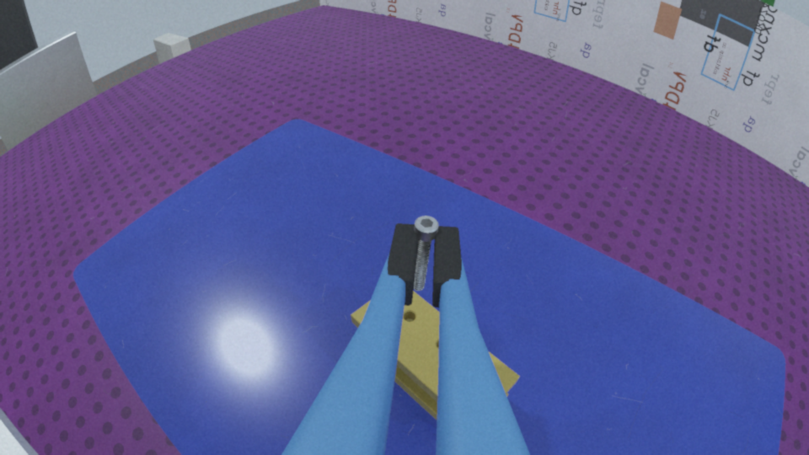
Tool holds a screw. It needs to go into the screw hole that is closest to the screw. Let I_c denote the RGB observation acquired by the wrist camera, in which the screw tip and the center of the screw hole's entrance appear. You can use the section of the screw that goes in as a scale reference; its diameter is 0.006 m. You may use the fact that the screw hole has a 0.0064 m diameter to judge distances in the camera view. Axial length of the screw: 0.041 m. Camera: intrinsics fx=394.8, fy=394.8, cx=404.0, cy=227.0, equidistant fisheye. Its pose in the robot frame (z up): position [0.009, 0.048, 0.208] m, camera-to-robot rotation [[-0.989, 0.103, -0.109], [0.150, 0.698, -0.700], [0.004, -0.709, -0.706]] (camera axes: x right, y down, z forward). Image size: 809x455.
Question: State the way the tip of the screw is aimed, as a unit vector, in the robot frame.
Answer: [0.05, -0.02, -1.00]

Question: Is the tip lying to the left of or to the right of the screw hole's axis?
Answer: right

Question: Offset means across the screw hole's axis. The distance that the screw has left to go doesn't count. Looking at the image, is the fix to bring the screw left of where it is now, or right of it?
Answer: The fix is to bring it left.

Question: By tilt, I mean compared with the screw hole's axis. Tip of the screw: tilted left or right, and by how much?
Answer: Left by 3°

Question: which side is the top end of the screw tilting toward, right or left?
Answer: right

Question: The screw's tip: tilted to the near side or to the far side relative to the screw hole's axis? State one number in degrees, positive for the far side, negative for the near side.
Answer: 0

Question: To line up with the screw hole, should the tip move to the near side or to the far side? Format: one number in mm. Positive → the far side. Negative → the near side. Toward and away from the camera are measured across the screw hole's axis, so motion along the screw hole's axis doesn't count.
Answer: 1.0

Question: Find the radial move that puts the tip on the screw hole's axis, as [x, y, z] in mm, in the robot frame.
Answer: [3.2, -1.6, 0.0]
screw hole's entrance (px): x=409, y=316
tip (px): x=417, y=286
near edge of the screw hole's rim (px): x=409, y=321
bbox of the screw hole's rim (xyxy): [403, 310, 415, 321]
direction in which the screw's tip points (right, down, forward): [-0.06, 0.70, 0.71]
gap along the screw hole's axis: 27.9 mm
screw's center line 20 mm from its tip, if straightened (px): x=419, y=257
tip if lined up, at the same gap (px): x=410, y=284
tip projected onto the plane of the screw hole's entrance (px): x=416, y=317
